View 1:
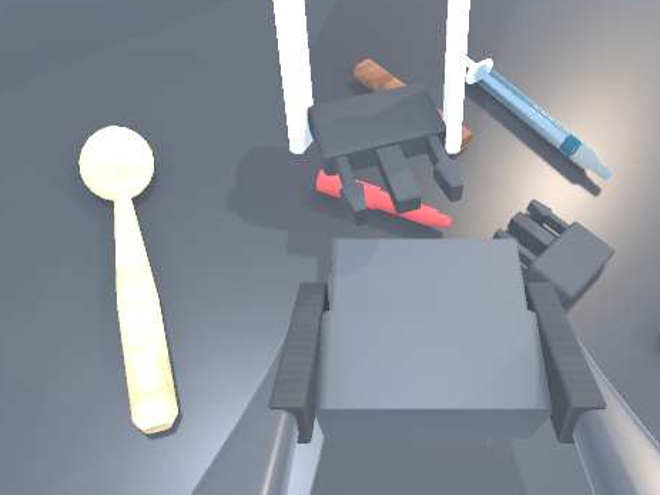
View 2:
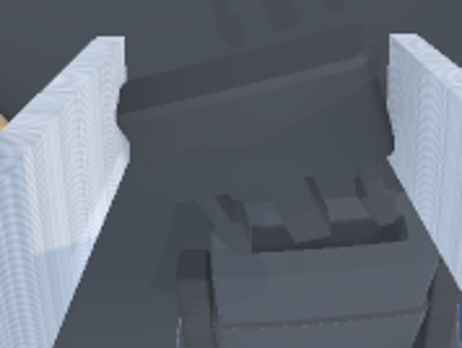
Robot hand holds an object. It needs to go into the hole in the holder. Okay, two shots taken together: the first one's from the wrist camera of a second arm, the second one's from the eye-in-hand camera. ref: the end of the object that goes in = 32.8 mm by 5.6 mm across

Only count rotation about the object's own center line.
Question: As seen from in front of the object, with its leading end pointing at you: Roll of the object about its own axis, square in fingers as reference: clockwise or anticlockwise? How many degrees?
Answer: 0°
